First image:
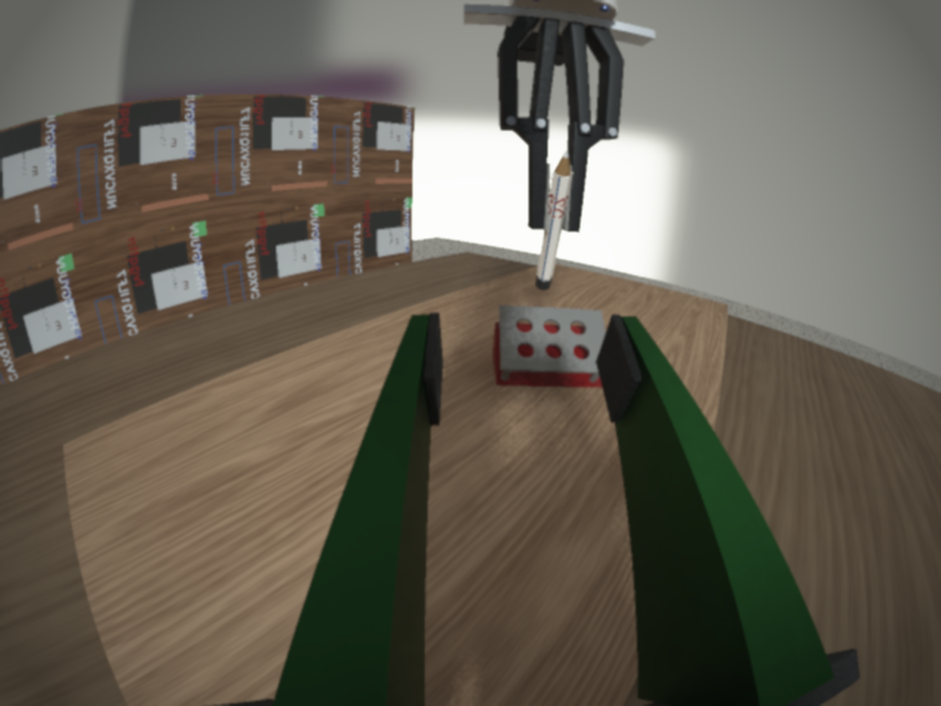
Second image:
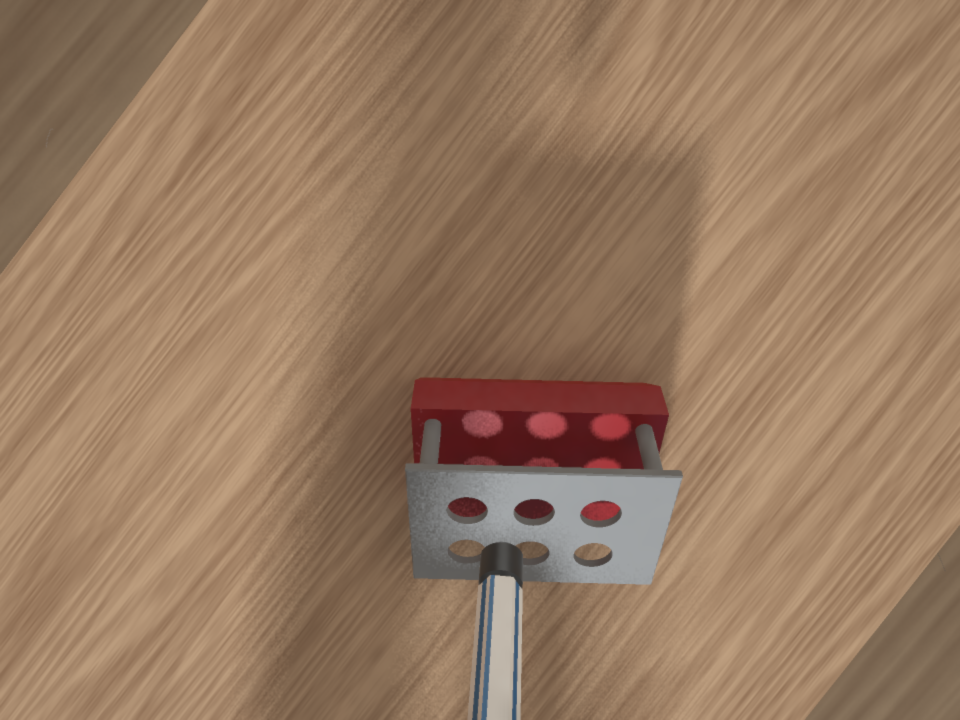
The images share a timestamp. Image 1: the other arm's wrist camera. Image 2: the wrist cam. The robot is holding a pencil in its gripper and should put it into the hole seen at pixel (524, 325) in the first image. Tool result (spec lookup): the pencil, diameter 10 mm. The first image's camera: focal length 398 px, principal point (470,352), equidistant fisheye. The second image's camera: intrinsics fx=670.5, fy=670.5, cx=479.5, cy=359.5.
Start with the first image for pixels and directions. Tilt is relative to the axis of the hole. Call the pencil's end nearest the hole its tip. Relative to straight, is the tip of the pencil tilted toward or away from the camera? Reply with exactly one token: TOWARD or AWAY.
TOWARD
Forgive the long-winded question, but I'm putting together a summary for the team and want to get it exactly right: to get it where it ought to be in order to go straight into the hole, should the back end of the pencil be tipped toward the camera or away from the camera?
Toward
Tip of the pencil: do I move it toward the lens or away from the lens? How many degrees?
Away from the lens, 2°
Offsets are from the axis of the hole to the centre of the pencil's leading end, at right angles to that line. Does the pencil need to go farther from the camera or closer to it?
Closer to the camera, by 16.9 mm.
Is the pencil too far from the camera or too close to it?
Too far from the camera, by 16.9 mm.
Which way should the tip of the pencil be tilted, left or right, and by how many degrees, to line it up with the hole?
Left, 3 degrees
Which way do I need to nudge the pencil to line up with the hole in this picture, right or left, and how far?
Left, 4.4 mm
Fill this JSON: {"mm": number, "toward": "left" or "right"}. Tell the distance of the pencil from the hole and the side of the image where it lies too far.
{"mm": 4.4, "toward": "right"}
